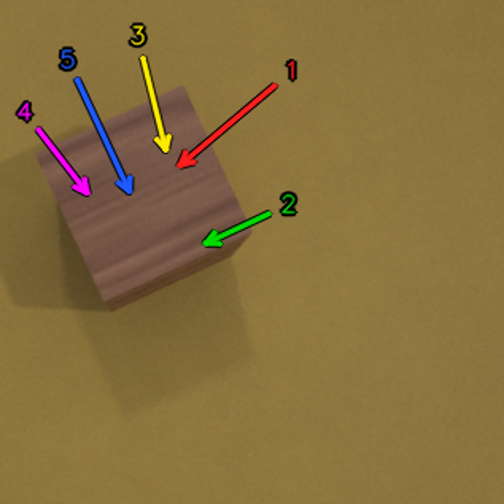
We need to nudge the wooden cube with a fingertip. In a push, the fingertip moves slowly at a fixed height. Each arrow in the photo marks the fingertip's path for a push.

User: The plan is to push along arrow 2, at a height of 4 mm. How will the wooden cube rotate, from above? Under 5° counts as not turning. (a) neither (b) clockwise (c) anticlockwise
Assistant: b
